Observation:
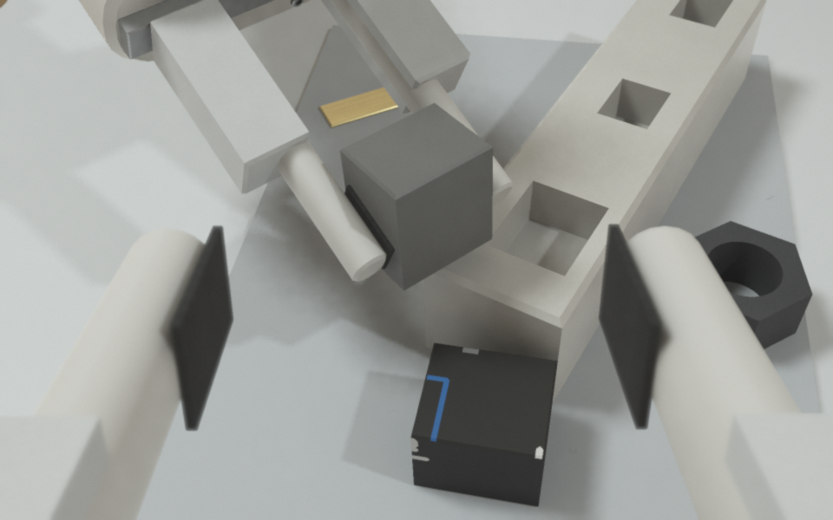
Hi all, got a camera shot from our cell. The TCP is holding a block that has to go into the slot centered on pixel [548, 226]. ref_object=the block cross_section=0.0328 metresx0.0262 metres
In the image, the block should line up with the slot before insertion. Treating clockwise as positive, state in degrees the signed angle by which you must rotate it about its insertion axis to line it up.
-22°
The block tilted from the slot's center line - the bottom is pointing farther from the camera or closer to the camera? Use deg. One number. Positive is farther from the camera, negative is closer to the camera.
-1
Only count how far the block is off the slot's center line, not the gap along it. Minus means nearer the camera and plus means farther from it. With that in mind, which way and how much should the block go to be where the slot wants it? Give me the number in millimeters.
+16 mm
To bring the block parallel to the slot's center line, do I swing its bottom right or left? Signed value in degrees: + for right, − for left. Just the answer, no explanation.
-1
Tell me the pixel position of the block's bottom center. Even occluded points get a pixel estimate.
(422, 241)
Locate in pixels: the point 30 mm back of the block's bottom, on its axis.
(417, 166)
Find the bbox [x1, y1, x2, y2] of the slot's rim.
[485, 180, 609, 276]
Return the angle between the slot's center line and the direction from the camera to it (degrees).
45 deg
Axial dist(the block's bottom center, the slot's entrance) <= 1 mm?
no
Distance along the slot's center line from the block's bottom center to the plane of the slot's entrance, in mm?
7 mm
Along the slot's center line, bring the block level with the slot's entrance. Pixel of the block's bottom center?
(422, 258)
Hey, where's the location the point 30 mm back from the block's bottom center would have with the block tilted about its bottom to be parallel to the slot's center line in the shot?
(419, 167)
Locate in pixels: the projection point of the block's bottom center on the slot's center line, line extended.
(549, 209)
